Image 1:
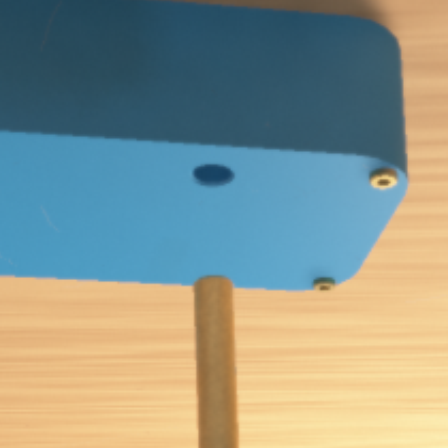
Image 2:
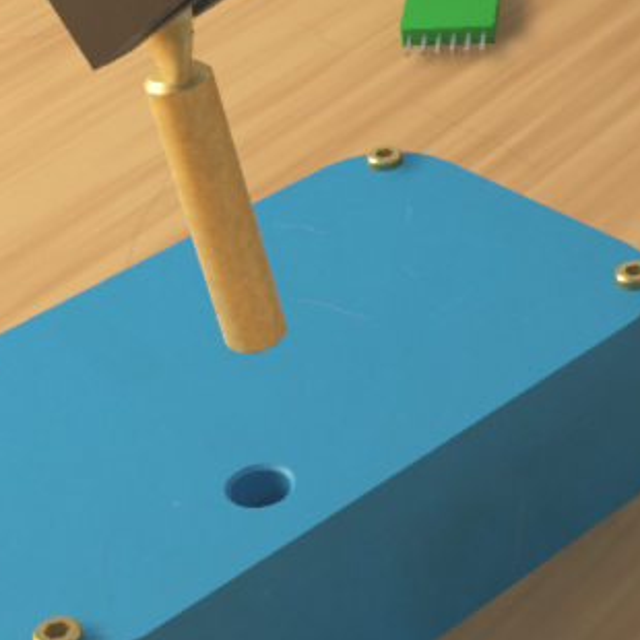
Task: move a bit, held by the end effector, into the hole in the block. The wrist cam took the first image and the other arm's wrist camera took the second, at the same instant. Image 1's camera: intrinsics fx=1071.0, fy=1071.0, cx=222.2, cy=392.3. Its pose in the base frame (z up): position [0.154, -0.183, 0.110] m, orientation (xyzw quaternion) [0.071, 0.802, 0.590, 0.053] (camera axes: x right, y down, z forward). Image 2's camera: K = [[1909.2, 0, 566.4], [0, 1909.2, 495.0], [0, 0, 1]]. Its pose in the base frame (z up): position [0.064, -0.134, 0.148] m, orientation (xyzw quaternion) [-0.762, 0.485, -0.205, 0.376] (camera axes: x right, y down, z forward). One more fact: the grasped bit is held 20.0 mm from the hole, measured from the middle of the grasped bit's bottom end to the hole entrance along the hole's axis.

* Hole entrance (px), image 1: x=212, y=175
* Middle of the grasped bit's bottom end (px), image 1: x=213, y=279
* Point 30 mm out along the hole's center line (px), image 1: x=211, y=351
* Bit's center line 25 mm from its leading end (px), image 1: x=218, y=442
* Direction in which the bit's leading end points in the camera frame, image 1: [-0.03, -0.98, 0.20]
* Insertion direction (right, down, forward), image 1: [0.00, -0.95, 0.30]
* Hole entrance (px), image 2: x=259, y=485
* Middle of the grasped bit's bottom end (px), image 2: x=258, y=339
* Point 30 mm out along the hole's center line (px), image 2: x=210, y=235
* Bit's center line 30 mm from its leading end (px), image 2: x=169, y=47
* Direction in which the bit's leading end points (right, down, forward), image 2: [0.16, 0.78, 0.60]
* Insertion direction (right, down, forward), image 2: [0.05, 0.77, 0.63]
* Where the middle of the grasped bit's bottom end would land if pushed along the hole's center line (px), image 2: x=288, y=501
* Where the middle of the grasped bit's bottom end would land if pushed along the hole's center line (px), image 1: x=213, y=162
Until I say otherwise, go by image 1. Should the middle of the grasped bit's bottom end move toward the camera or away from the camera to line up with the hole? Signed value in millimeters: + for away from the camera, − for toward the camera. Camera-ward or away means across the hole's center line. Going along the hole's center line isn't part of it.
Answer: 4.3
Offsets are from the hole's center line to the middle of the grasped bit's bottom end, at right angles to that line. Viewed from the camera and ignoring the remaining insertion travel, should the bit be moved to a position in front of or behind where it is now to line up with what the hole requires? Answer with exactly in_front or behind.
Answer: behind
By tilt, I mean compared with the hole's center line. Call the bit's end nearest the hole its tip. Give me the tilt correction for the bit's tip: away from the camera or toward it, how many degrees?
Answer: Away from the camera, 6°
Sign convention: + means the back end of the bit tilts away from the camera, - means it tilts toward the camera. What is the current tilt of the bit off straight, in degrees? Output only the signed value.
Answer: +6
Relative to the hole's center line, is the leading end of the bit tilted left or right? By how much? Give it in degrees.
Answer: Left, 2 deg
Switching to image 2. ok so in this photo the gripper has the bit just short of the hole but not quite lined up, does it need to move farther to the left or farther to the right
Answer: farther to the left
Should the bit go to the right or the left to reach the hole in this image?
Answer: The left
